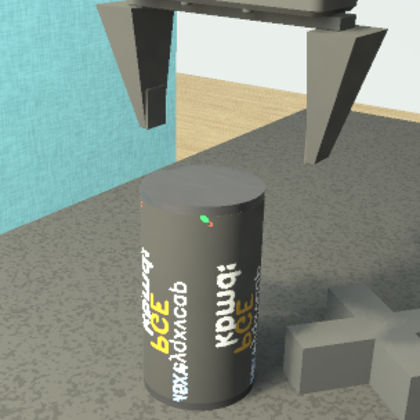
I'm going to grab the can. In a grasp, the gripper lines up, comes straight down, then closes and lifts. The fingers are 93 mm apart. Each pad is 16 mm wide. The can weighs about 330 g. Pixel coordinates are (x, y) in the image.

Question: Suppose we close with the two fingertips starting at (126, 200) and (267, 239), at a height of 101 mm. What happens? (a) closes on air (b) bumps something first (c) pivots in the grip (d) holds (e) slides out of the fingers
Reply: d
